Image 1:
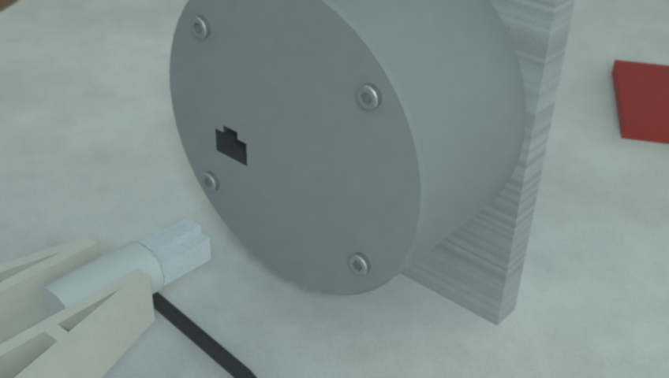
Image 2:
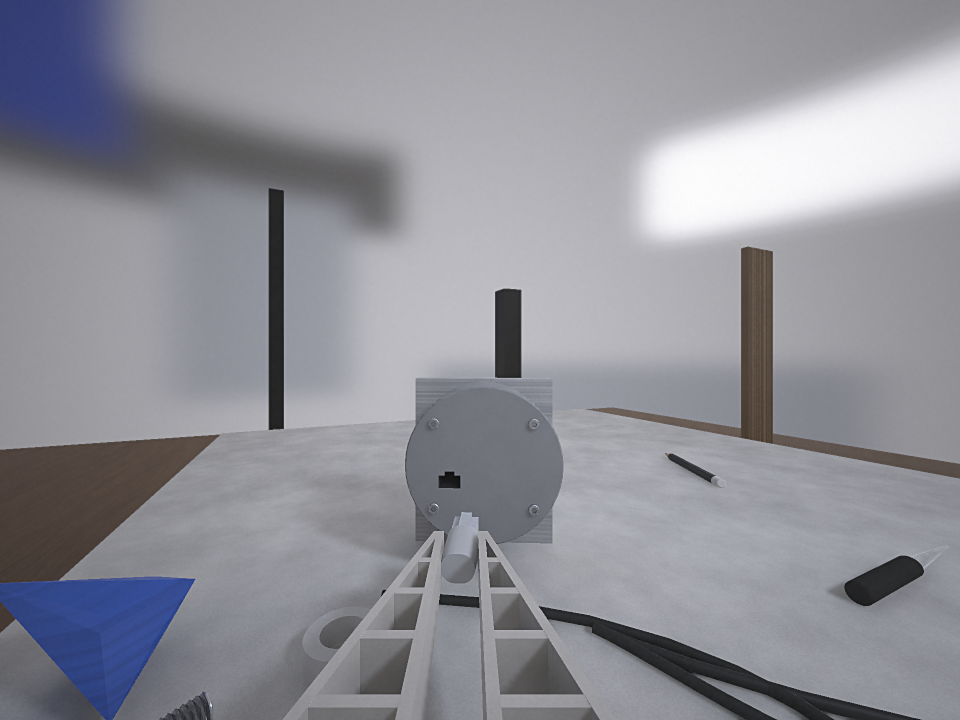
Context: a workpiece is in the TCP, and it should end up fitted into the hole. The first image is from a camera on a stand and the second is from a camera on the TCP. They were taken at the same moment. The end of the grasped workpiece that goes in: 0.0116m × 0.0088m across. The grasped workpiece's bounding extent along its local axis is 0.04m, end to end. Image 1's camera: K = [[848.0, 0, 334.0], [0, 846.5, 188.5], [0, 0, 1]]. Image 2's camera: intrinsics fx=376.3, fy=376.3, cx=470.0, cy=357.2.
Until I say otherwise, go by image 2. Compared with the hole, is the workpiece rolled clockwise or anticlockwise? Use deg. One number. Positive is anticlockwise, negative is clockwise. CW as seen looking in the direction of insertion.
0.0
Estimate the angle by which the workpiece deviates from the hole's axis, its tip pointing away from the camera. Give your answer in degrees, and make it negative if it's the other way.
-0.6
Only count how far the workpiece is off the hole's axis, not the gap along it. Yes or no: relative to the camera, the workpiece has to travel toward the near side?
Yes
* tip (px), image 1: (196, 238)
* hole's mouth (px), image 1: (231, 147)
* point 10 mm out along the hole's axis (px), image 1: (203, 161)
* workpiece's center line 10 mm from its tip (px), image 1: (164, 255)
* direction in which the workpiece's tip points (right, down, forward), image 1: [0.69, -0.39, 0.61]
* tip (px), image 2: (466, 523)
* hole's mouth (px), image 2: (449, 481)
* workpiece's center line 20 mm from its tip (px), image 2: (462, 543)
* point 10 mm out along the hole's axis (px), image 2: (447, 488)
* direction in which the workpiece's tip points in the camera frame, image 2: [0.08, 0.00, 1.00]
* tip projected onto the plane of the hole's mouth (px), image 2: (468, 505)
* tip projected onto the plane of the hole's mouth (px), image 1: (260, 201)
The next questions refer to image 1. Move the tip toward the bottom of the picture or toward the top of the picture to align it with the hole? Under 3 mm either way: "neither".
up
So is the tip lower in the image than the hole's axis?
yes
